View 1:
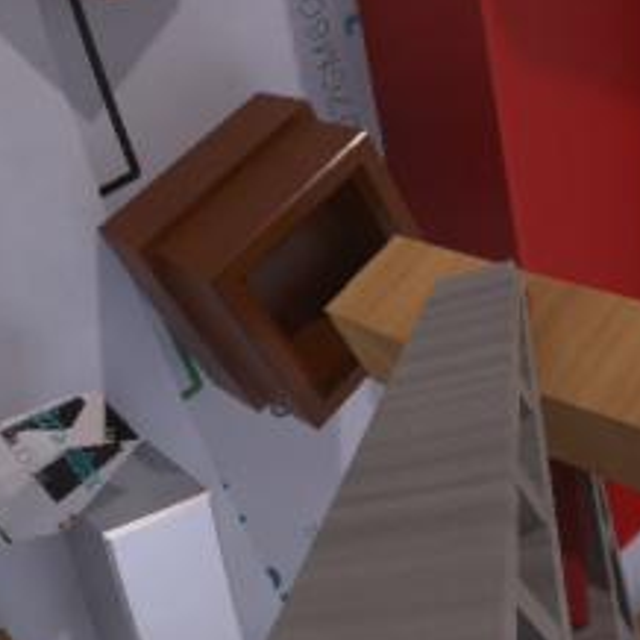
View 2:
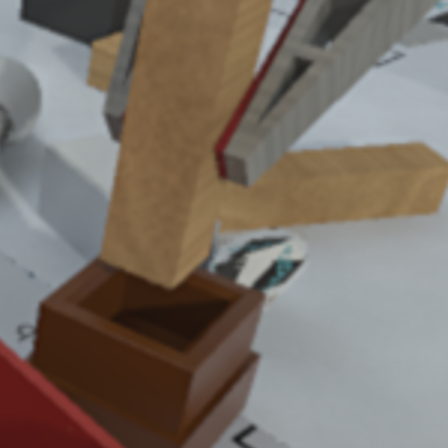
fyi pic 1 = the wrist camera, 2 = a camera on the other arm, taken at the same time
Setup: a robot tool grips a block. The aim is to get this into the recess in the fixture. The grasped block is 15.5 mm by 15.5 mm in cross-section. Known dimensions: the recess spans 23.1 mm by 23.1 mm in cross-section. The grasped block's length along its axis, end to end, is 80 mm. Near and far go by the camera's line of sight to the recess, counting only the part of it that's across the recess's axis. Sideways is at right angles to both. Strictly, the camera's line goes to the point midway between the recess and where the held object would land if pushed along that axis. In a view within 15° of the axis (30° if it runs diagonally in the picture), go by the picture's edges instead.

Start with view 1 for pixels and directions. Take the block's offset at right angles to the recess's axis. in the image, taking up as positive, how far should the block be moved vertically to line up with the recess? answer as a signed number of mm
+1.1 mm
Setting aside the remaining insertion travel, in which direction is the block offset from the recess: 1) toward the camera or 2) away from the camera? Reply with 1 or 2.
2
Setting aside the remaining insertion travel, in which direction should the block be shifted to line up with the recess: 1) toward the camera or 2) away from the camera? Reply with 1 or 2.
1
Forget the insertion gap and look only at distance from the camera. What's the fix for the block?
Move it toward the camera.
